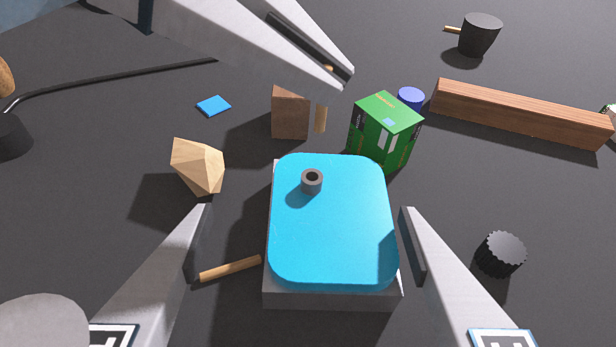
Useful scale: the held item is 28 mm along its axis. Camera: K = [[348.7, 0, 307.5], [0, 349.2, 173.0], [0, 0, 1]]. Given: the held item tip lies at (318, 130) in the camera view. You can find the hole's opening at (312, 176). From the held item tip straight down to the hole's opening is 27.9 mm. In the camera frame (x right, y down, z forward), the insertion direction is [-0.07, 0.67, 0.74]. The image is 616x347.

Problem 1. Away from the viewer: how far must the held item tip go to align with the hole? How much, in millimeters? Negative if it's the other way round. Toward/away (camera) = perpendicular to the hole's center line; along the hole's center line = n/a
1.2

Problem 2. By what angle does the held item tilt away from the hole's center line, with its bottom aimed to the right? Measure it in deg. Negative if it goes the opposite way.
0.0

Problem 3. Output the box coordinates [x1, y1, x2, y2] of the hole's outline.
[305, 171, 318, 181]

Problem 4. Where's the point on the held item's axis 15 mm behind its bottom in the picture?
(322, 98)

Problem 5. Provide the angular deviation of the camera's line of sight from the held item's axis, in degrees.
49.3

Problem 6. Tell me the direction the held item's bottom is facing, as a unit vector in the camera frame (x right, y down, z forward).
[-0.07, 0.67, 0.74]

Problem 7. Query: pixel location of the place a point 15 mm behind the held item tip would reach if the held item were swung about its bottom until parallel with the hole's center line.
(322, 98)

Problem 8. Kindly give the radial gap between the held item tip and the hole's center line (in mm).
1.3
